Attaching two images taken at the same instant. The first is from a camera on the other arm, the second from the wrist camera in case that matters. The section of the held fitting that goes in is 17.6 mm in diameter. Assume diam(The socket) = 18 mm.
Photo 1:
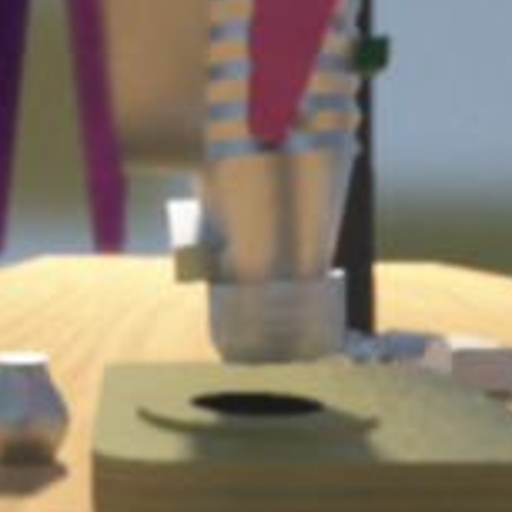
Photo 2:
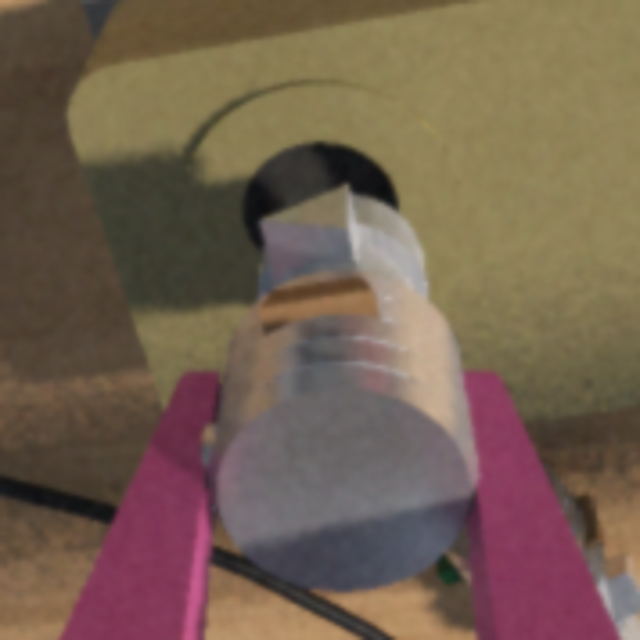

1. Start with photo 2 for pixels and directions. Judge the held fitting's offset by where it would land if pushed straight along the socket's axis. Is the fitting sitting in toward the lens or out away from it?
out

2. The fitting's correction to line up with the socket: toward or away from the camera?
Toward

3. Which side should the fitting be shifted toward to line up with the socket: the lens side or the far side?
the lens side

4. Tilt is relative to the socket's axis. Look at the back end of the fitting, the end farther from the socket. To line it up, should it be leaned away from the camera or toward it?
Away

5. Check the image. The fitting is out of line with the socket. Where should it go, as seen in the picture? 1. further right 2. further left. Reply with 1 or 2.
2

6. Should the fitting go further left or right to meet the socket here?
left

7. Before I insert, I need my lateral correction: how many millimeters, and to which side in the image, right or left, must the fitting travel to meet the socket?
2 mm, left
